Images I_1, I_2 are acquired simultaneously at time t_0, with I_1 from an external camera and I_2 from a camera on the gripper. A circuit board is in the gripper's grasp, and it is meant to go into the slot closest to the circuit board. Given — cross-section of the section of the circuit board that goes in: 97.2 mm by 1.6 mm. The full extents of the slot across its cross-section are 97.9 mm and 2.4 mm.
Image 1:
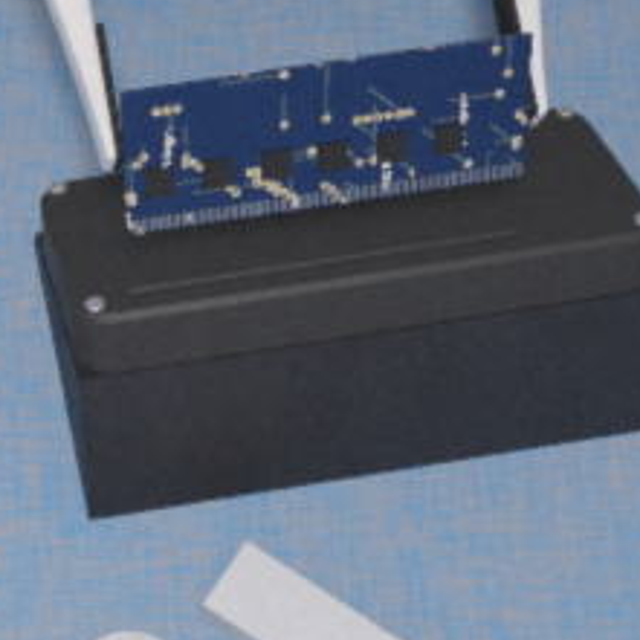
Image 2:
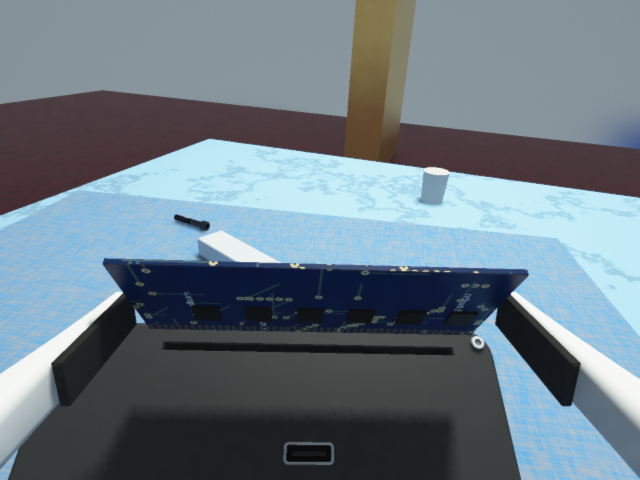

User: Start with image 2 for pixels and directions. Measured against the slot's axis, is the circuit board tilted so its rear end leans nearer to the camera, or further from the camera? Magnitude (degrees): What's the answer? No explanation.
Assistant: 0 deg
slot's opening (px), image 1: (326, 263)
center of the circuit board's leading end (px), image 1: (326, 203)
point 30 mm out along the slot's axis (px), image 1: (327, 159)
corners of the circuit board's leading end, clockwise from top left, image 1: (137, 230), (510, 174), (512, 177), (138, 233)
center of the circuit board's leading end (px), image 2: (312, 329)
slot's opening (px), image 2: (309, 348)
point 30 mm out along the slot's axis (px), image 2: (314, 312)
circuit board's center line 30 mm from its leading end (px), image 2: (318, 283)
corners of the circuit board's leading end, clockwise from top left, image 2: (159, 324), (461, 330), (462, 335), (158, 329)
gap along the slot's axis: 17.3 mm
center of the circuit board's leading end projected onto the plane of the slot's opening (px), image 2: (310, 349)
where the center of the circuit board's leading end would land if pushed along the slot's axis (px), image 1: (325, 263)
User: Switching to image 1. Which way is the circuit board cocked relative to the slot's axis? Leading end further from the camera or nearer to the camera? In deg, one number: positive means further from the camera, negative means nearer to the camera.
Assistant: 0
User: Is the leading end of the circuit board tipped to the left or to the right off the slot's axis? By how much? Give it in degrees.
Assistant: 0 deg
